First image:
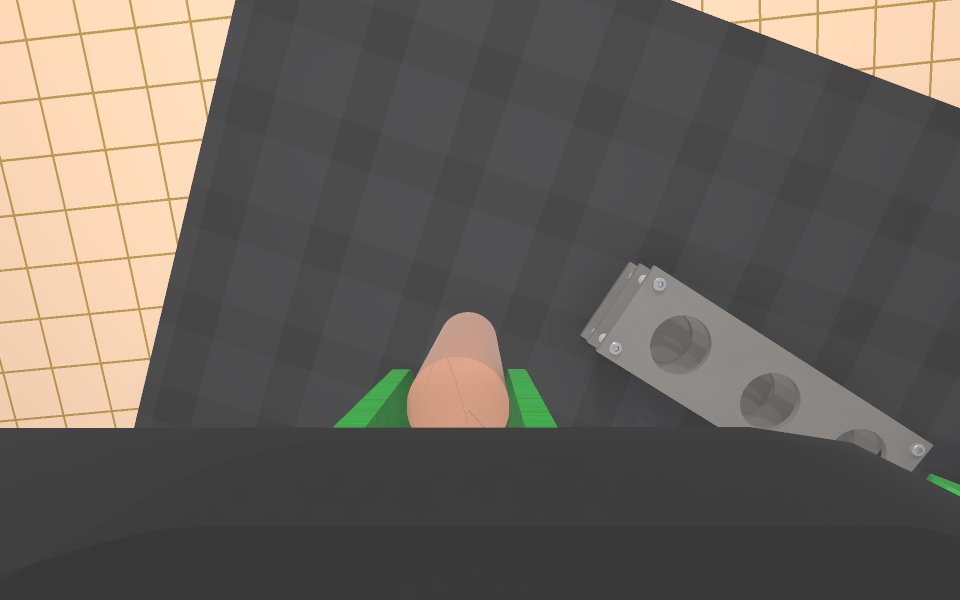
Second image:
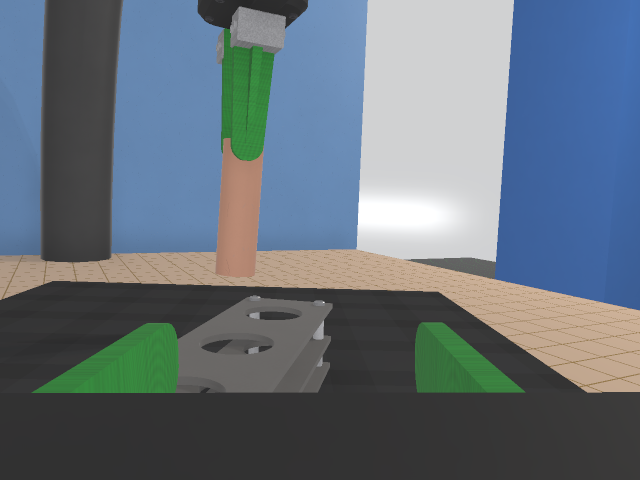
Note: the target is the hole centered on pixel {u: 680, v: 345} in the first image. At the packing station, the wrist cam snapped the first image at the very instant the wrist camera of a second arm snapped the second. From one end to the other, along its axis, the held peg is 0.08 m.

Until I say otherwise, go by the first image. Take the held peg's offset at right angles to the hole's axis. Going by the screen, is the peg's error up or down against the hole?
The error is up on the screen.
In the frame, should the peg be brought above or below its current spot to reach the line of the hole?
Below
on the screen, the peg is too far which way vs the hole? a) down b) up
b
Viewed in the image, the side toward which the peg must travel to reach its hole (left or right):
Right
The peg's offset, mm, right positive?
-90.3 mm
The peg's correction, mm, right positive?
90.3 mm
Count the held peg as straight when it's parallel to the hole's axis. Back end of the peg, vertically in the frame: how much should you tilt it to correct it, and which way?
2°, down
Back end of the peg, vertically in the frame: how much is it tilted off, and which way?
2°, up
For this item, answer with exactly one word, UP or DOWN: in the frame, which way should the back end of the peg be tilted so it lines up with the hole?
DOWN
